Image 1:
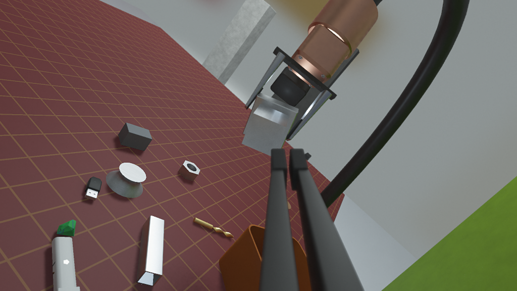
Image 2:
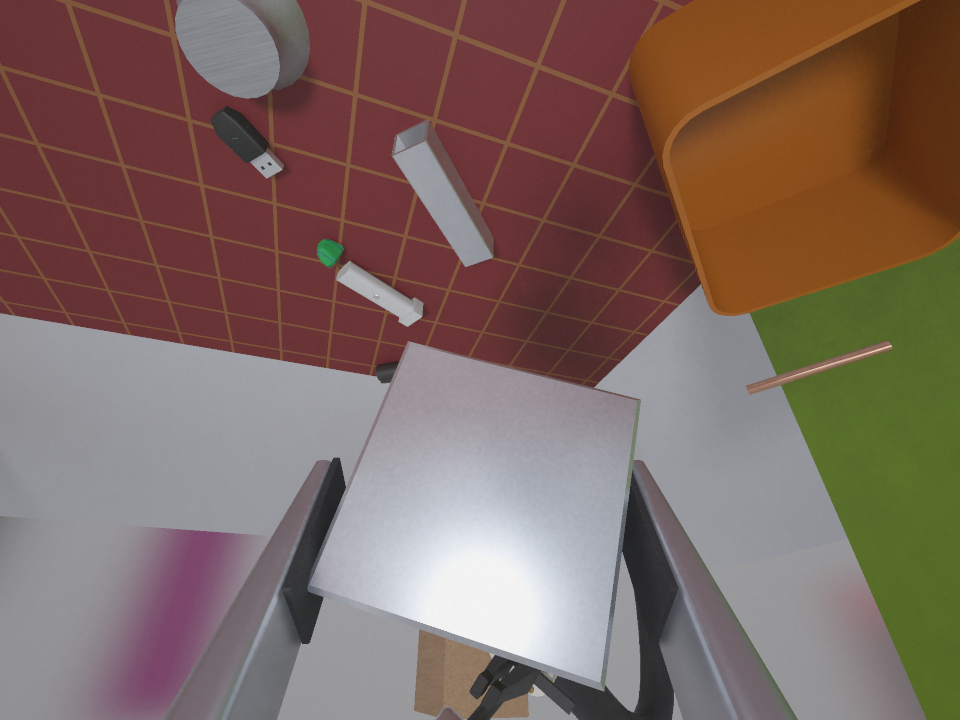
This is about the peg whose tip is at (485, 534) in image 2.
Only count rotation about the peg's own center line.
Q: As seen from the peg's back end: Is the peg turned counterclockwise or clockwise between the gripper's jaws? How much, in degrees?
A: 15.9° clockwise
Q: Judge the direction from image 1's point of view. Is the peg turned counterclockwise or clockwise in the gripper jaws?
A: counterclockwise
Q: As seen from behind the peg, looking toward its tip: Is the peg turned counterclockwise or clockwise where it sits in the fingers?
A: clockwise
